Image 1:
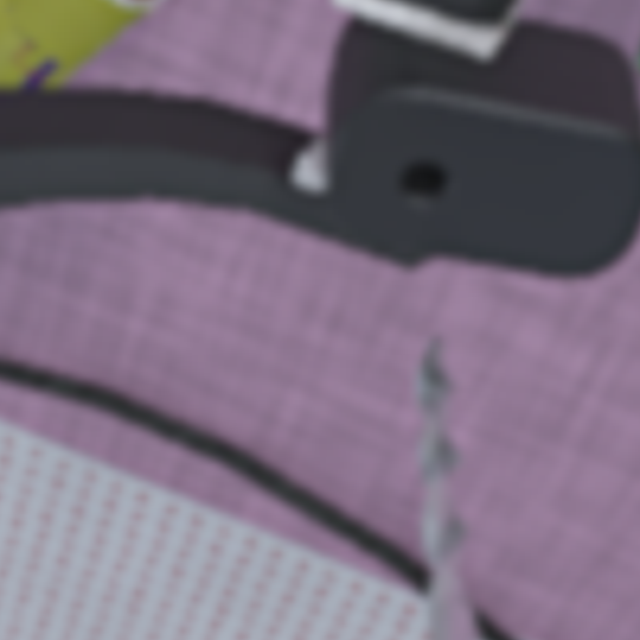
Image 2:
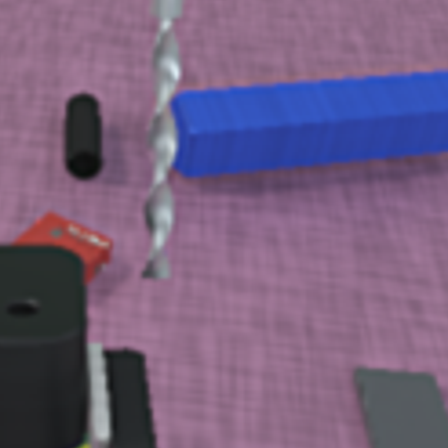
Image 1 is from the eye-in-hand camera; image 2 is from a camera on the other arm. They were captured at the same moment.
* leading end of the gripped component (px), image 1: (434, 351)
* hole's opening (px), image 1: (424, 182)
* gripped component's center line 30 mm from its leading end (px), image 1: (449, 595)
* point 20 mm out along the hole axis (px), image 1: (433, 331)
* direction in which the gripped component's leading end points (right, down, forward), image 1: [-0.04, -0.67, 0.75]
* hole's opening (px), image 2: (22, 307)
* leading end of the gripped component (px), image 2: (156, 276)
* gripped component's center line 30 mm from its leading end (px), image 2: (165, 34)
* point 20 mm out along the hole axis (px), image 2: (20, 148)
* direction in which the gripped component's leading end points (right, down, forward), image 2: [0.01, 0.93, 0.36]
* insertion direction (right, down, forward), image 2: [0.01, 0.93, 0.36]
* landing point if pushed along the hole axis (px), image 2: (155, 290)
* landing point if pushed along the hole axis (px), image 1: (433, 338)
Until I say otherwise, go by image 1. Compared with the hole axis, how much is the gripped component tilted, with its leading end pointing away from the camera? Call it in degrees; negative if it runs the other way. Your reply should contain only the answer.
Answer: 0.0
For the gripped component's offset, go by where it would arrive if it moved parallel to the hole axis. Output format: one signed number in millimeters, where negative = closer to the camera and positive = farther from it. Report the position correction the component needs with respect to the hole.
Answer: -17
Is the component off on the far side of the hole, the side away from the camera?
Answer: Yes
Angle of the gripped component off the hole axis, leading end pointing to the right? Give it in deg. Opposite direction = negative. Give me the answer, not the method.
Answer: 0.0
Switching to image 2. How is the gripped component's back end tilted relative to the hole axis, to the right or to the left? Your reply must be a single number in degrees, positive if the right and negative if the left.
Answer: 0.0
